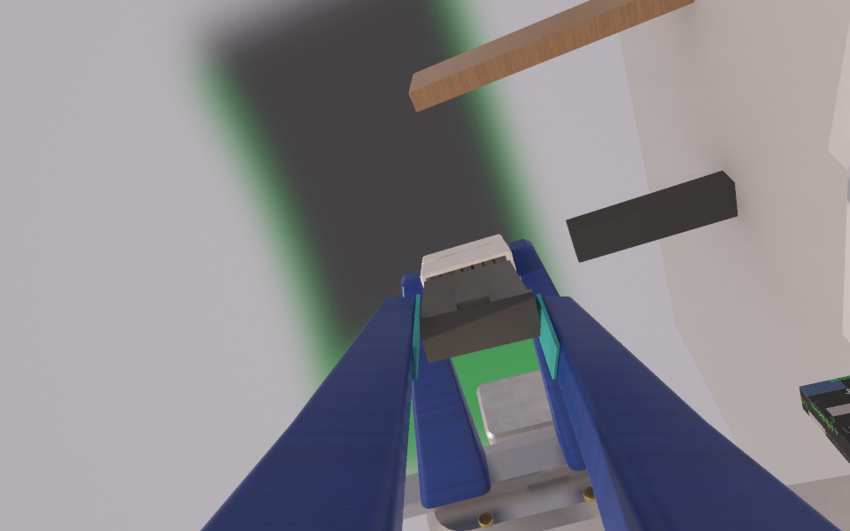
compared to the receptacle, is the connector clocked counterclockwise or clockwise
clockwise
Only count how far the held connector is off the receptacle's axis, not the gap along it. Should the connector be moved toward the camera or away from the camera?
away from the camera
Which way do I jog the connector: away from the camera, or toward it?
away
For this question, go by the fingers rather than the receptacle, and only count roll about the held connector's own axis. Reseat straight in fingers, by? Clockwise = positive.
+14°
